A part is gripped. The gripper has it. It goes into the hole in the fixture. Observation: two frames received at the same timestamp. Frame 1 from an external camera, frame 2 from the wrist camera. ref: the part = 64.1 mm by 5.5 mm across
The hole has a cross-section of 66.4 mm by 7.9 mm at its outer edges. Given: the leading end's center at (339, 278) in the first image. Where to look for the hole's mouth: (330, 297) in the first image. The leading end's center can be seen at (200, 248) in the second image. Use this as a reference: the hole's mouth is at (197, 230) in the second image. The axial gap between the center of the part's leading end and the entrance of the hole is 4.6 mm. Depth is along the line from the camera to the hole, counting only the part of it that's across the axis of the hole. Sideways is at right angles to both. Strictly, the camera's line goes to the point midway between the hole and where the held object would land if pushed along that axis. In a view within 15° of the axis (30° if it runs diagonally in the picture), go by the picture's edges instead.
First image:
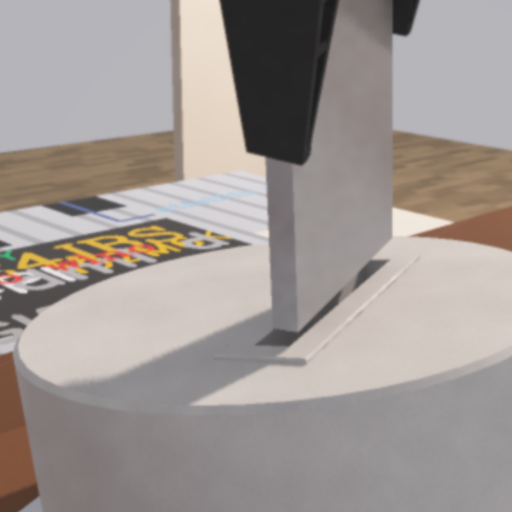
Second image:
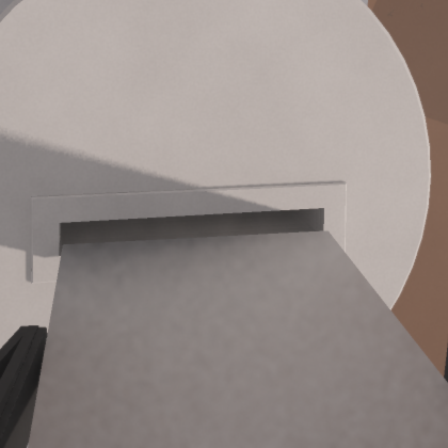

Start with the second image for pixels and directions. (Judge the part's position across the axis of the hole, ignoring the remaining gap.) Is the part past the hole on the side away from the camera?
Yes
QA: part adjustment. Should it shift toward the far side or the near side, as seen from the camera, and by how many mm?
Near side, 2.3 mm
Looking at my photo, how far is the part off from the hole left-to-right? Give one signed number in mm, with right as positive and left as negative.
-1.5 mm
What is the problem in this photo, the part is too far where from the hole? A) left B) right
A
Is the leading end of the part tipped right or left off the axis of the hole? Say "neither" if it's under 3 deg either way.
right
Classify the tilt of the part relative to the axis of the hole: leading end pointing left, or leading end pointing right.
right
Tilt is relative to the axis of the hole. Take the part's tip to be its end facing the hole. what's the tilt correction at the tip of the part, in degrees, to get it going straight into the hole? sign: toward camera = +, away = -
-3°
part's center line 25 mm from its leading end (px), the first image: (337, 172)
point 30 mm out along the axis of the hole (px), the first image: (318, 169)
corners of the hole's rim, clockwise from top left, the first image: (254, 345), (362, 259), (390, 259), (289, 346)
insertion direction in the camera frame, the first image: [0.09, 0.96, 0.27]
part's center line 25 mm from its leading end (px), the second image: (215, 300)
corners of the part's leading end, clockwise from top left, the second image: (62, 244), (327, 230), (326, 251), (62, 267)
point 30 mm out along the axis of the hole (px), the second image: (223, 276)
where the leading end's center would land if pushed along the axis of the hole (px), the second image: (196, 241)
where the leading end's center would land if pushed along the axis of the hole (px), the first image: (341, 297)
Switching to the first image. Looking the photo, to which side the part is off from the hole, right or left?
Right
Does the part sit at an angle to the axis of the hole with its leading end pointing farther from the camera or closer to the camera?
farther
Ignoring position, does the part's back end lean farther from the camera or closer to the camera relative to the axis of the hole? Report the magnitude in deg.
5 deg closer
